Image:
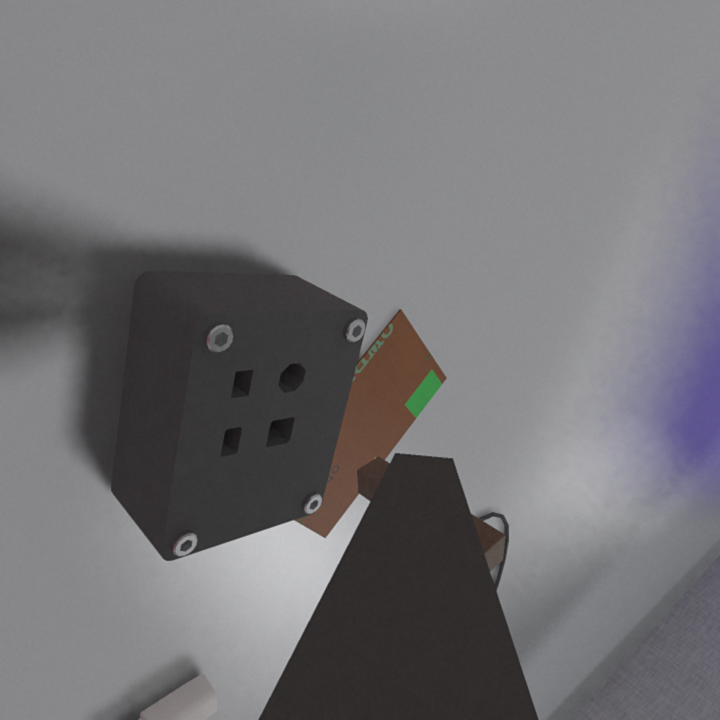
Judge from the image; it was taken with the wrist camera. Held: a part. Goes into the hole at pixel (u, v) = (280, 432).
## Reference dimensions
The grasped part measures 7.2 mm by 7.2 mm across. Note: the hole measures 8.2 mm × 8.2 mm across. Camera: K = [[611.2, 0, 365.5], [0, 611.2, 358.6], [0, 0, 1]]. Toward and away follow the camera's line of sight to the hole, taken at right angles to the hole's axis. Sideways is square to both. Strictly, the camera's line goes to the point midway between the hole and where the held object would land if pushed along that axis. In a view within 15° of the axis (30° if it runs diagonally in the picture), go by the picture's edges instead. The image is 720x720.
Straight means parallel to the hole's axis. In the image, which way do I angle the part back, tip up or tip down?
Tip up
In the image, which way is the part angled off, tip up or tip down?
Tip down
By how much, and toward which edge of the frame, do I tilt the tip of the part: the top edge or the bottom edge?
3° toward the top edge
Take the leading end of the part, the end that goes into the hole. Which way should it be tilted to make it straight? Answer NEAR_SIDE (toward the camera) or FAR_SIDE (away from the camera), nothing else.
NEAR_SIDE
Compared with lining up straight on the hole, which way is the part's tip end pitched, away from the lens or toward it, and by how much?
Away from the lens, 2°
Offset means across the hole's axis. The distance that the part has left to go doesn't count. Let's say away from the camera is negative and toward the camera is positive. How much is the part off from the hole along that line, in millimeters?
+4 mm
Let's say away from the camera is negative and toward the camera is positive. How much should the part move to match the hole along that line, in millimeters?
-4 mm
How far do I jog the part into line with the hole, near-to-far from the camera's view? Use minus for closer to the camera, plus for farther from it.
+4 mm
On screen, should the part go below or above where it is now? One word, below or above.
below
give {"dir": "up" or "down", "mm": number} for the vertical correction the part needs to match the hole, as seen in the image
{"dir": "down", "mm": 5}
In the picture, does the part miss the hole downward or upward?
It misses upward in the picture.
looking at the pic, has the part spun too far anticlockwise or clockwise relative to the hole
anticlockwise
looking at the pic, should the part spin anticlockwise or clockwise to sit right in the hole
clockwise
